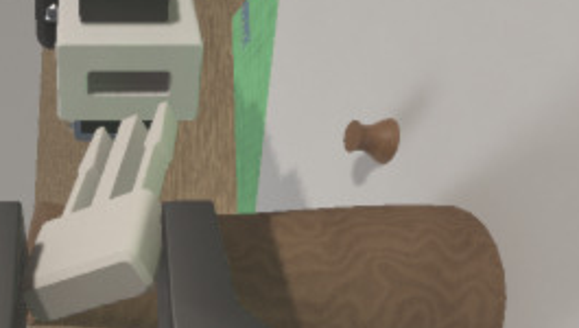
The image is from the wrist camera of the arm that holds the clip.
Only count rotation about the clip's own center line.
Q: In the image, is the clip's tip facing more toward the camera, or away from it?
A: away
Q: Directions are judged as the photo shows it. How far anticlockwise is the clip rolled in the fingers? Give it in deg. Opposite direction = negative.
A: 30
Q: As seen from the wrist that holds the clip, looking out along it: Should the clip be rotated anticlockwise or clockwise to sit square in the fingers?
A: clockwise
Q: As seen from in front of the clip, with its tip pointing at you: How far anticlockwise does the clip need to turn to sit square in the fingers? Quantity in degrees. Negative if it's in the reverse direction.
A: 30
